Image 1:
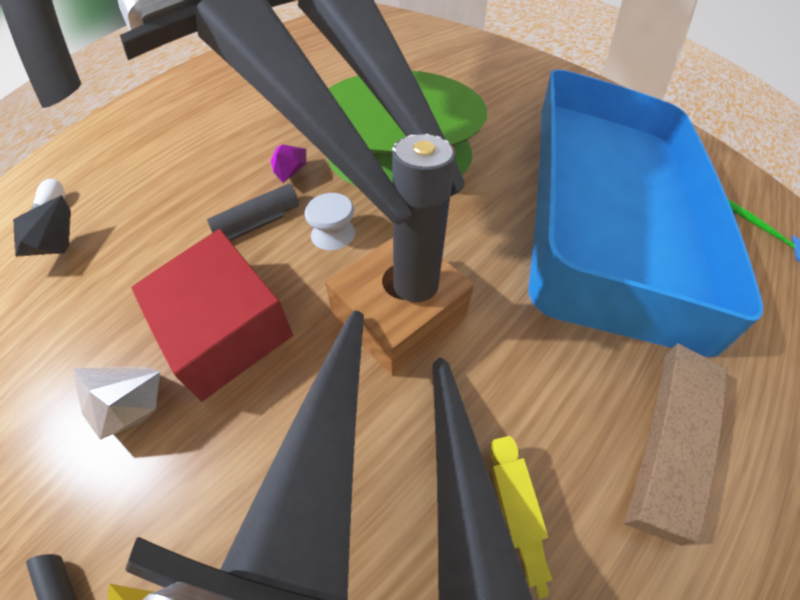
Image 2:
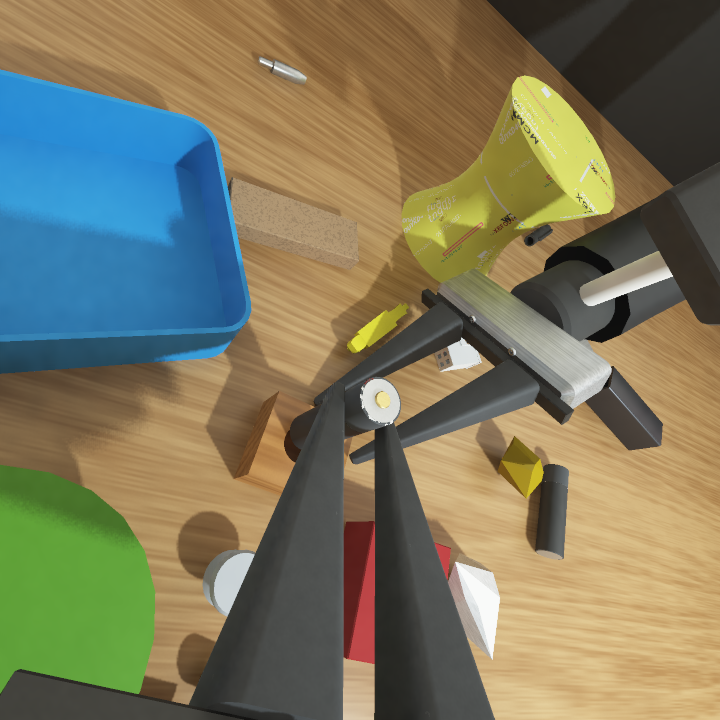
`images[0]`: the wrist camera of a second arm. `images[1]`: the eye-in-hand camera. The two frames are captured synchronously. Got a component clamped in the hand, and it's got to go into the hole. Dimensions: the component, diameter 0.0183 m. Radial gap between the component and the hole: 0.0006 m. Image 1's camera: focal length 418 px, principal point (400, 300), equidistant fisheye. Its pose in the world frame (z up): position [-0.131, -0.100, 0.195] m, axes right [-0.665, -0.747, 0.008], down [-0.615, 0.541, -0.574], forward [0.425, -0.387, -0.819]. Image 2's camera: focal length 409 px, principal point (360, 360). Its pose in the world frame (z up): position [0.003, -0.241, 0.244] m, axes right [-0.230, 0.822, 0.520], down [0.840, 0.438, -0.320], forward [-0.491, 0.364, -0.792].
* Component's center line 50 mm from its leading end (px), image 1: (421, 188)
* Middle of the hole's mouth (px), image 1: (405, 280)
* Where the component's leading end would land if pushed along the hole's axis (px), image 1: (415, 287)
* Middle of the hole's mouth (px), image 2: (302, 444)
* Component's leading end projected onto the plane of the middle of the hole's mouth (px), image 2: (304, 433)
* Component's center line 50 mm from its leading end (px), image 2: (360, 409)
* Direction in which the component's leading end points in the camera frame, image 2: [-0.52, 0.32, 0.79]

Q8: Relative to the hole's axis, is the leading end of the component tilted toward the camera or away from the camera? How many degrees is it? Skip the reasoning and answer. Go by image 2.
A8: 0°
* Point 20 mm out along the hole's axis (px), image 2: (321, 437)

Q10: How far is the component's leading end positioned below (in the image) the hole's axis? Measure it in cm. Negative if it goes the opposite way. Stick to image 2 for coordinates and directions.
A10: -0.46
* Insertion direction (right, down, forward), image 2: [-0.52, 0.32, 0.79]

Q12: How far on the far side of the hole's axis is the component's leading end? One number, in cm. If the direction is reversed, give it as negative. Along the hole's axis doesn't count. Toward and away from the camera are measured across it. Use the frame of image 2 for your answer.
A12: 0.31
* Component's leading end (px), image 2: (306, 432)

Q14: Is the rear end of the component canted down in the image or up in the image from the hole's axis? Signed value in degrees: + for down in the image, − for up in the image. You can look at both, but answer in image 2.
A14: 0

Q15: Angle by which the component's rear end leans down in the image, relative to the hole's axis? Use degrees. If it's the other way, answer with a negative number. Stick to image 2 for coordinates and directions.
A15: 0
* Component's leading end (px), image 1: (416, 284)
